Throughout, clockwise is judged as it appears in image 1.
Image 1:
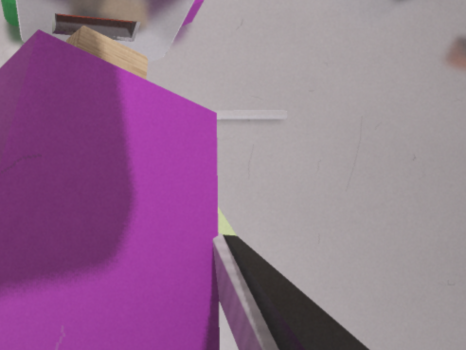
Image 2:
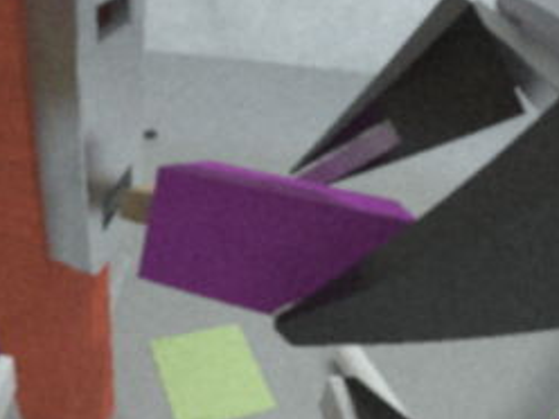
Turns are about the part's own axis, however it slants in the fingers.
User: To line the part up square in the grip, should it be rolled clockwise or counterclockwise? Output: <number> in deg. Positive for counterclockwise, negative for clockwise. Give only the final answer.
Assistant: 27.2
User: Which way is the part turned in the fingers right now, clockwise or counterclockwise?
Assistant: clockwise
